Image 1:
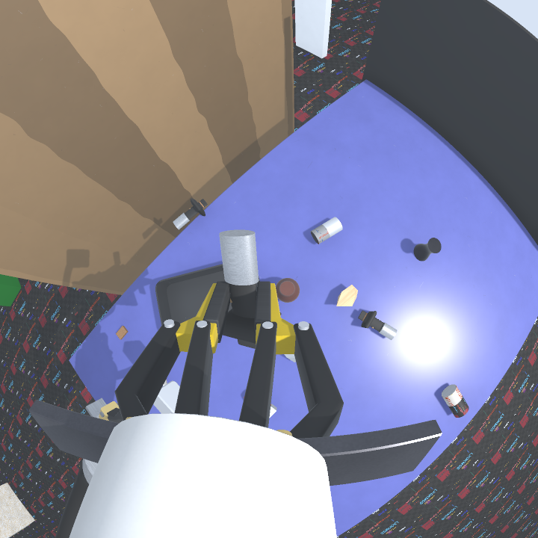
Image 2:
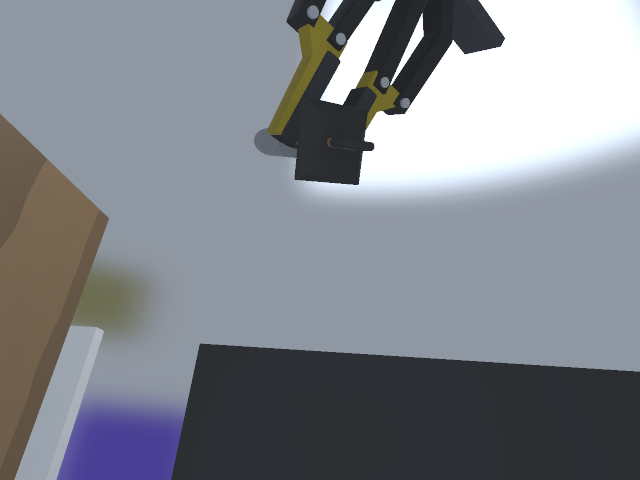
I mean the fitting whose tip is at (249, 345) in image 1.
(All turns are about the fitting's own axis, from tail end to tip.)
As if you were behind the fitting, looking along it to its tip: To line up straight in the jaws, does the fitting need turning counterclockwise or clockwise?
Counterclockwise
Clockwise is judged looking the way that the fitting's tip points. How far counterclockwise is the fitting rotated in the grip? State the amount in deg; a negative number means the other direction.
-25.8
